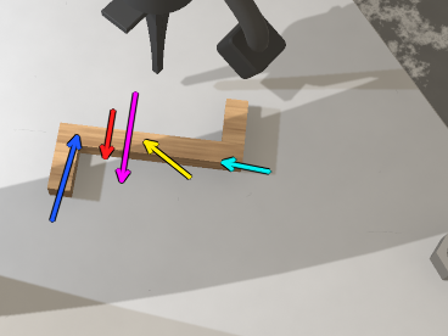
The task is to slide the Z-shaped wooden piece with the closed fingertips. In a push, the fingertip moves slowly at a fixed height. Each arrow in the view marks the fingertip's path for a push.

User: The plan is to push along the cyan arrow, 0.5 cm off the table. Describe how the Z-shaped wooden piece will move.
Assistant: It slides along with almost no turn.
